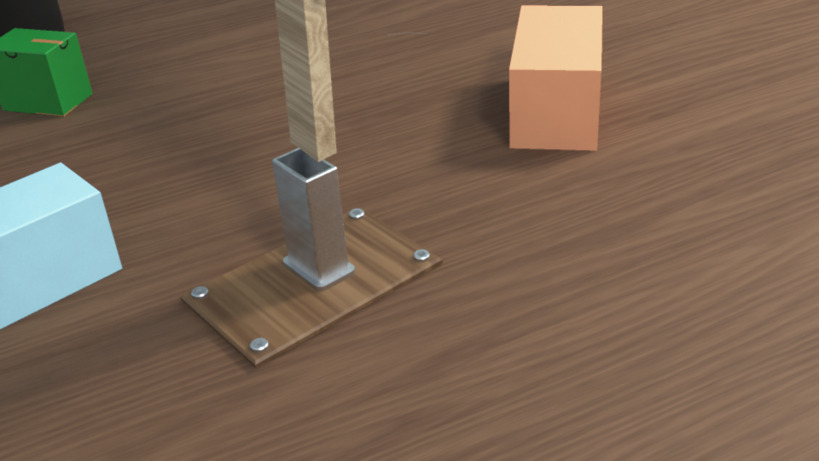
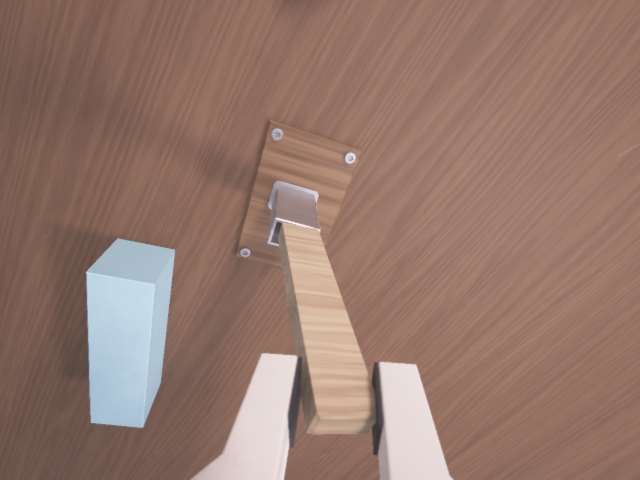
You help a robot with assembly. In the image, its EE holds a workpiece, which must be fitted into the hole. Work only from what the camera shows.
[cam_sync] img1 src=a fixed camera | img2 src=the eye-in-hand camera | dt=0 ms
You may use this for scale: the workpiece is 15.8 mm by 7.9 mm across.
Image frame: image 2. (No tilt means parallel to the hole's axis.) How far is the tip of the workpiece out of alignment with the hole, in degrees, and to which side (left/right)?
6 degrees, left
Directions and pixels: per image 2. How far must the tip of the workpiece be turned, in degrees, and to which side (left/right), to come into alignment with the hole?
6 degrees, right
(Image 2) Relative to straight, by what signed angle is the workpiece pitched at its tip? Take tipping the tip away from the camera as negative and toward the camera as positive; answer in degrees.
+4°
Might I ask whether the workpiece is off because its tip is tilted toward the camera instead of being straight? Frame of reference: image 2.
Yes
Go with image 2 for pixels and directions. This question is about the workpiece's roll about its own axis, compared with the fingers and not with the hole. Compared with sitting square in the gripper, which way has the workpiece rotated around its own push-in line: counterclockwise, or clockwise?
It has rotated clockwise, by 17 degrees.
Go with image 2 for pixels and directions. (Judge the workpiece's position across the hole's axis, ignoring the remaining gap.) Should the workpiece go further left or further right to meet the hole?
left
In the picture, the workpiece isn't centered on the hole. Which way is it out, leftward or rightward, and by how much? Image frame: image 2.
Rightward, 2 mm
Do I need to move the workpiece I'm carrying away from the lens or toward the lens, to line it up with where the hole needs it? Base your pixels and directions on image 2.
I need to move it away from the lens.
